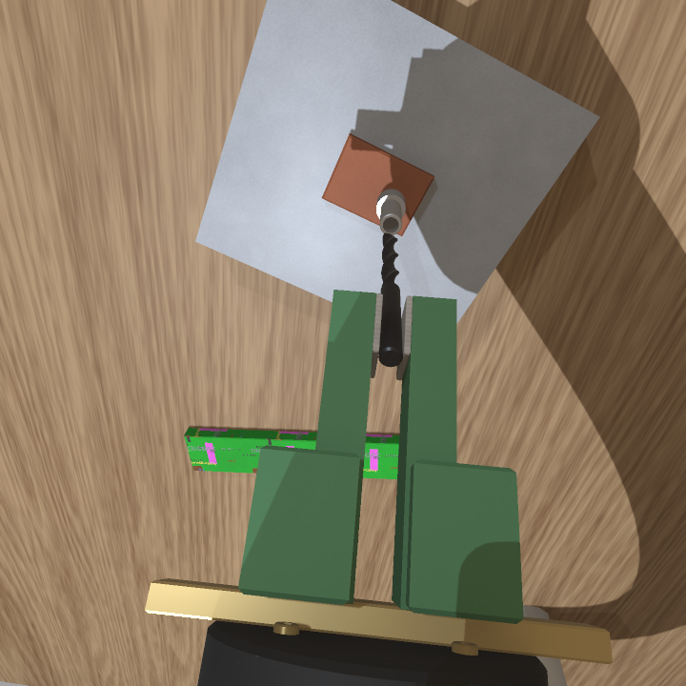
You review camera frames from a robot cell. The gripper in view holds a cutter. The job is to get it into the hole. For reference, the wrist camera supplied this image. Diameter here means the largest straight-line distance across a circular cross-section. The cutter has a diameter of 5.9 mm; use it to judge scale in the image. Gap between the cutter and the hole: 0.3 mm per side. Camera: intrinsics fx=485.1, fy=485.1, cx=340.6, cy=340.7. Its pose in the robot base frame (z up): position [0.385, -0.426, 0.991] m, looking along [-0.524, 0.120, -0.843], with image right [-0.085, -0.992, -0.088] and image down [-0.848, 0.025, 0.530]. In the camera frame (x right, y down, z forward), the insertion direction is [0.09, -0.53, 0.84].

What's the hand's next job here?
It's lined up and straight, so guide it straight in.
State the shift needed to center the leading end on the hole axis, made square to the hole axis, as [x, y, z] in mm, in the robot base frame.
[0.0, -0.2, 0.0]
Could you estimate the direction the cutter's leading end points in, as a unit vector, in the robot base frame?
[0.01, 0.00, -1.00]
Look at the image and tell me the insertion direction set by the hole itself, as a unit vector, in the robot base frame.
[0.00, 0.00, -1.00]
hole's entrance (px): (390, 225)
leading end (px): (390, 237)
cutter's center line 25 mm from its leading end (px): (390, 263)
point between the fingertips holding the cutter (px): (391, 311)
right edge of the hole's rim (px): (398, 225)
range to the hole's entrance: 20.5 cm
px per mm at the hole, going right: 2.5
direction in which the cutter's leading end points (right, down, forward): [0.08, -0.54, 0.84]
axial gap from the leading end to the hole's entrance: 14.7 mm
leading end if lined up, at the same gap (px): (390, 237)
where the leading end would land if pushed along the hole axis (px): (390, 225)
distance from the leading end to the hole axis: 0.2 mm
